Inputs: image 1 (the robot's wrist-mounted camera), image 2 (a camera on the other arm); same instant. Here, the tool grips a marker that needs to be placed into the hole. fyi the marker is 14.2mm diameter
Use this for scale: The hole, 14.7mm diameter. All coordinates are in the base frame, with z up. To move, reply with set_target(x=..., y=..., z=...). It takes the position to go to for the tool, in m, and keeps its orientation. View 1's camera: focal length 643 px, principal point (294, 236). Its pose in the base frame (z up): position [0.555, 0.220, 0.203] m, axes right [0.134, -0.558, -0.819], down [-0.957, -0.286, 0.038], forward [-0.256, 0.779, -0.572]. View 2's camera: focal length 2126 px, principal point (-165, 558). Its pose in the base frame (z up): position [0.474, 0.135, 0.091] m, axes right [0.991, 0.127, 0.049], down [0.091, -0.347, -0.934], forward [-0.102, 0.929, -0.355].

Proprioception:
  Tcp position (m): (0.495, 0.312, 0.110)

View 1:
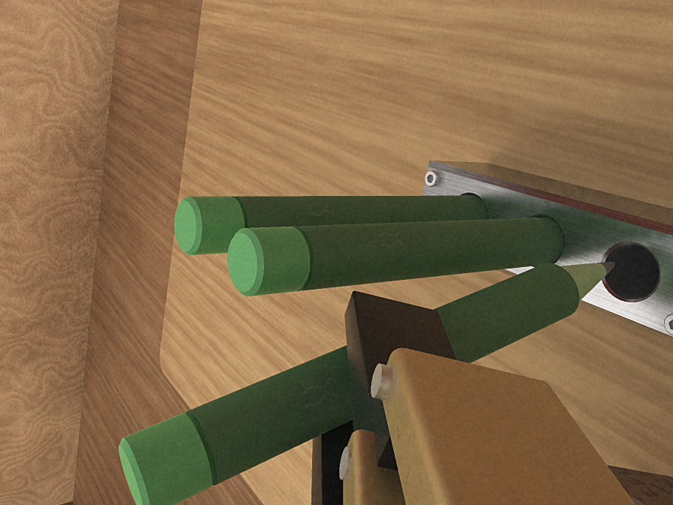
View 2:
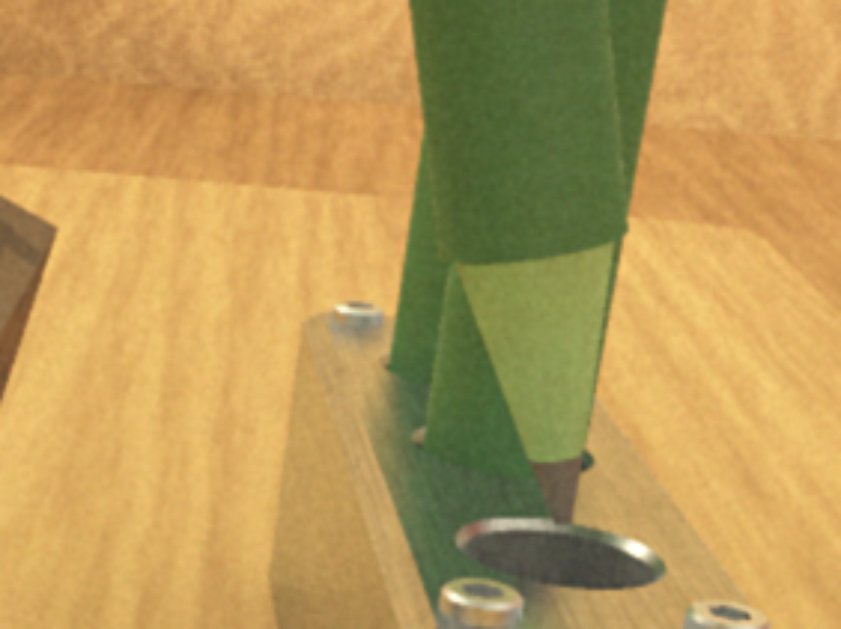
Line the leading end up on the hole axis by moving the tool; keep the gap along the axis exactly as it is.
set_target(x=0.494, y=0.308, z=0.110)
